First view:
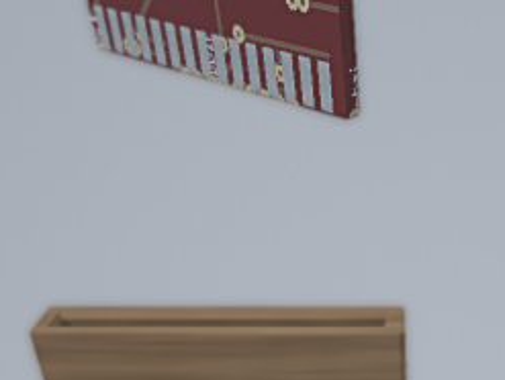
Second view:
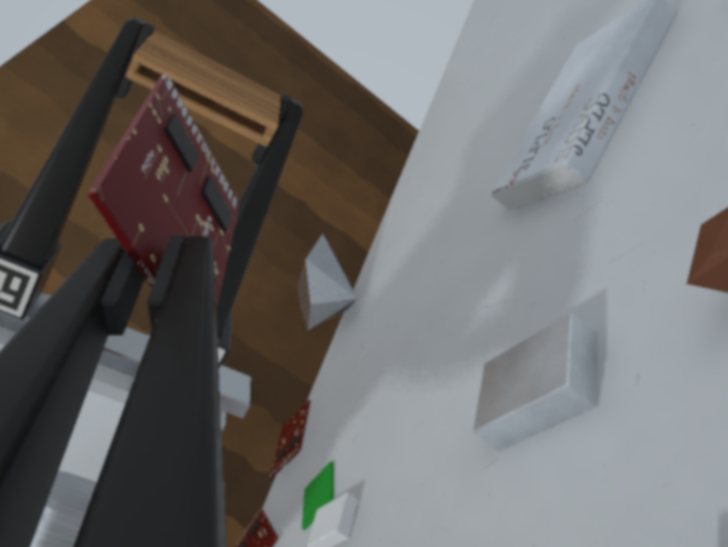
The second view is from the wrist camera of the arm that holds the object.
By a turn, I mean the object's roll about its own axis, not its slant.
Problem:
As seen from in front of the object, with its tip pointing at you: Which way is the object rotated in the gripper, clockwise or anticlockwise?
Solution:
clockwise
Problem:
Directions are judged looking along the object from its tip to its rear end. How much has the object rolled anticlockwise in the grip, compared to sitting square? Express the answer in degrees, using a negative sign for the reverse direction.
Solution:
-22
